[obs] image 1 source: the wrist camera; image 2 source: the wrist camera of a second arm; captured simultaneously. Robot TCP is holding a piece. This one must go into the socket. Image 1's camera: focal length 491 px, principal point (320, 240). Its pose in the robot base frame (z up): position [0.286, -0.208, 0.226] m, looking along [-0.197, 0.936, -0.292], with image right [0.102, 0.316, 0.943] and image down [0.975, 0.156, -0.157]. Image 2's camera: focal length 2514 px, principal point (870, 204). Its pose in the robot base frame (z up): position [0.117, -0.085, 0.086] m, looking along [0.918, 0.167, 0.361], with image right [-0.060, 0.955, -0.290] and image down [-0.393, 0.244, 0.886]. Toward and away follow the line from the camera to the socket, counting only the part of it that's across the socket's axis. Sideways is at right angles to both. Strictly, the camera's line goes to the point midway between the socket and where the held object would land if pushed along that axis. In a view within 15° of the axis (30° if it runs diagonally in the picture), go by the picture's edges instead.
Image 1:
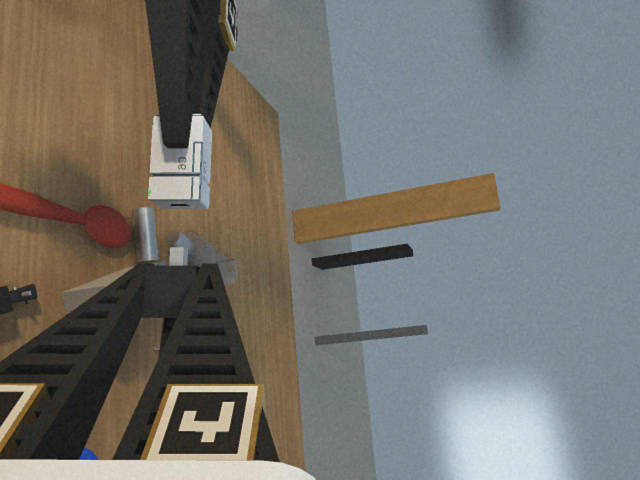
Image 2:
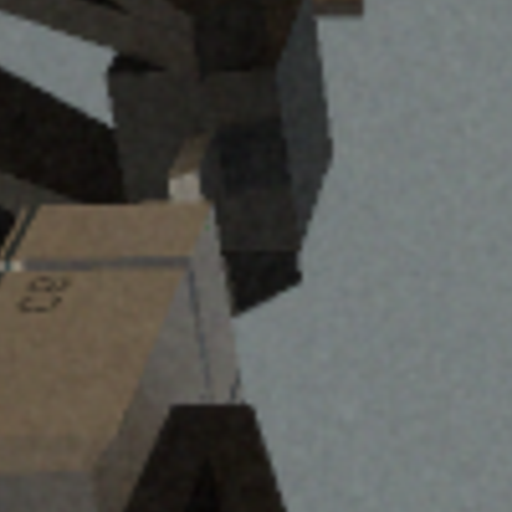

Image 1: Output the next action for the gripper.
It's lined up and straight, so push it straight in.
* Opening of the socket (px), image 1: (179, 205)
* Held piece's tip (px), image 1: (178, 247)
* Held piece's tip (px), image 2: (187, 204)
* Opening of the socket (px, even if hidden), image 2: (139, 303)
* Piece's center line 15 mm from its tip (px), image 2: (235, 93)
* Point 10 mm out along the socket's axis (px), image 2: (177, 216)
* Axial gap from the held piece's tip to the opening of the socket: 11.5 mm
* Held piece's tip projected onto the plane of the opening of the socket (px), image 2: (144, 304)
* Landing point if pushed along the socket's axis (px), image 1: (180, 205)
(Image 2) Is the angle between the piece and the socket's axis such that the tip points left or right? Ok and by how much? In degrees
0°
